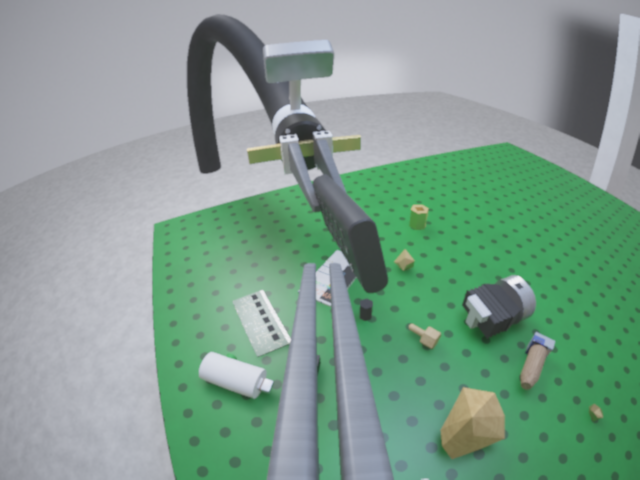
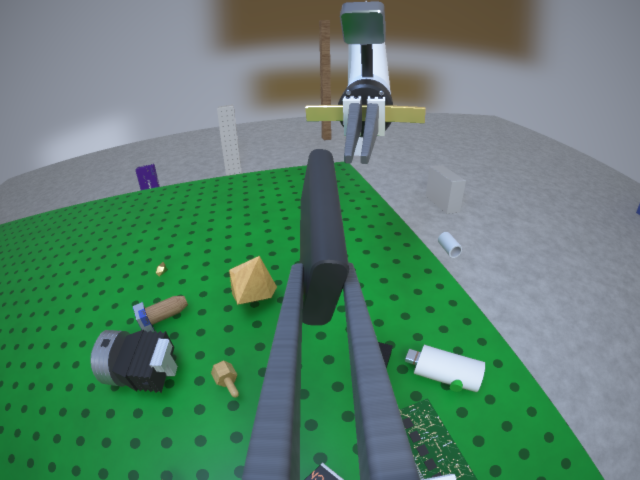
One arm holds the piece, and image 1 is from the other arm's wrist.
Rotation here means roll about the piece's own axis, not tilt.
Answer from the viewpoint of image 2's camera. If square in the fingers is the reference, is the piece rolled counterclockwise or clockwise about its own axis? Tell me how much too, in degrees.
clockwise, 12 deg
